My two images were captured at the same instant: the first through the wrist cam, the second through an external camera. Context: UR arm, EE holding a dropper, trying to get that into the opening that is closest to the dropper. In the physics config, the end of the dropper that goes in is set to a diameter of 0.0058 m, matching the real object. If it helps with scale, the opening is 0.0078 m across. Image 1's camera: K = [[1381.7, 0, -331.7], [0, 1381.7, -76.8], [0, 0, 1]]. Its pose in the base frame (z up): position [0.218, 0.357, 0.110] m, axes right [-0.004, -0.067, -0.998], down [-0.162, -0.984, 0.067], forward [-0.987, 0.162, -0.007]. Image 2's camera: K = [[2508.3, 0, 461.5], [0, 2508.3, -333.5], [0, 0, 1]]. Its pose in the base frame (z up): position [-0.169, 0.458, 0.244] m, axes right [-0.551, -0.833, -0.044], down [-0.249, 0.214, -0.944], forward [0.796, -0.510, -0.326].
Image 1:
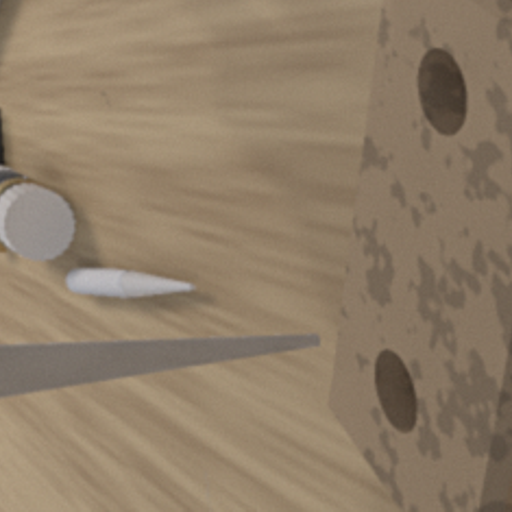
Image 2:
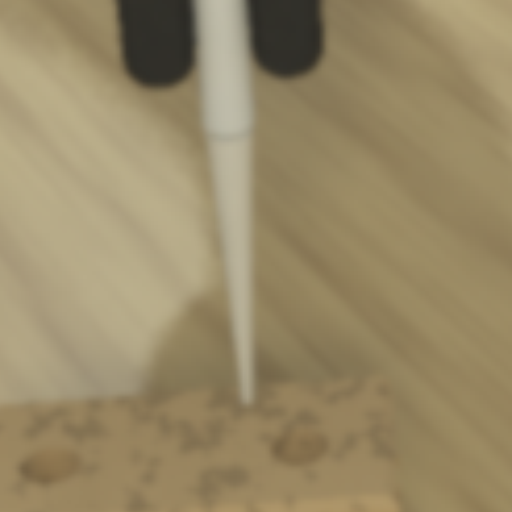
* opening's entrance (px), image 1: [395, 391]
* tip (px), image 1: [317, 339]
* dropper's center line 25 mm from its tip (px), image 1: [58, 365]
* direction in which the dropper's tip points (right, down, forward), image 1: [1.00, -0.09, 0.03]
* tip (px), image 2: [247, 400]
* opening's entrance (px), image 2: [300, 446]
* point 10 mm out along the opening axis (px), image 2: [295, 381]
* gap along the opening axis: 8.0 mm
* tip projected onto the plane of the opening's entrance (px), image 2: [251, 452]
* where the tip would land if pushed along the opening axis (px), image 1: [401, 334]
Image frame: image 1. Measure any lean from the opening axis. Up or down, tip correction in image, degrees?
Down 2°
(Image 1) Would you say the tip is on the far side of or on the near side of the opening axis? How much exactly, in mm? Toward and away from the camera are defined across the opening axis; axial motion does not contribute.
near side, 3.7 mm
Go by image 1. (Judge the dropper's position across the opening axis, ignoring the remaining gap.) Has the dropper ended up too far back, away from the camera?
No
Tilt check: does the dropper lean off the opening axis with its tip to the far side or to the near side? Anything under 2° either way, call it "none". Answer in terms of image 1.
none
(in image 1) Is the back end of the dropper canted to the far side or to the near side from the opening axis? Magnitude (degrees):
near side, 1°
